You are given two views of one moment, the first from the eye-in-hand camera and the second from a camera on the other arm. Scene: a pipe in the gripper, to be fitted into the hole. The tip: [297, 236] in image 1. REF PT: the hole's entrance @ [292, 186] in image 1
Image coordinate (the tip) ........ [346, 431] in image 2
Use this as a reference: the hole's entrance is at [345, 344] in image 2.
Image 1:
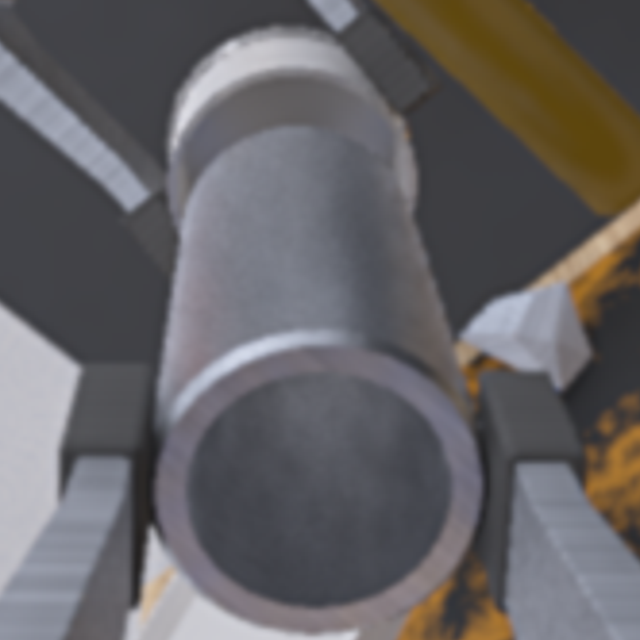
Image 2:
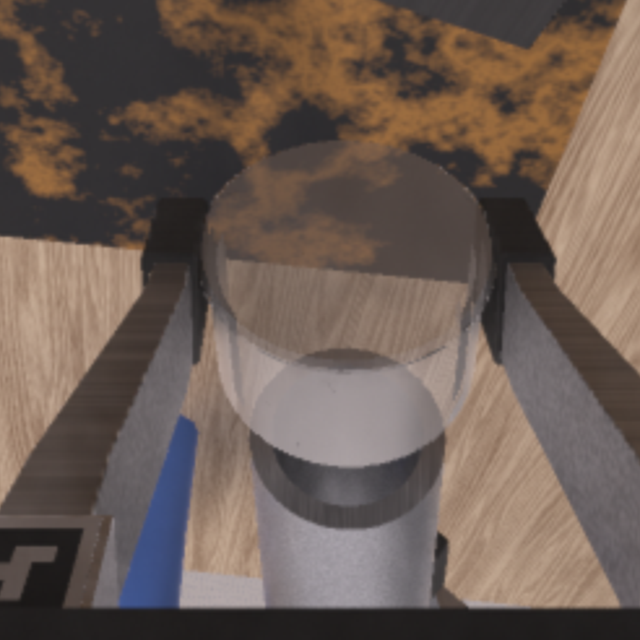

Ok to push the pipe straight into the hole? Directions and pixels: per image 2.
Yes. It's lined up and straight, so slide it straight in.
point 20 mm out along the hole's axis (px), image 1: [295, 223]
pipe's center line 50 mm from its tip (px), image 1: [308, 367]
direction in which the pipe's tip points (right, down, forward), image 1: [-0.03, -0.26, 0.96]
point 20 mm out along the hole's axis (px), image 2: [345, 410]
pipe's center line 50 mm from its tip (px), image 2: [346, 559]
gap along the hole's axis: 27 mm
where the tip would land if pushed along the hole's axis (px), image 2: [347, 344]
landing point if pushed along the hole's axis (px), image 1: [293, 185]
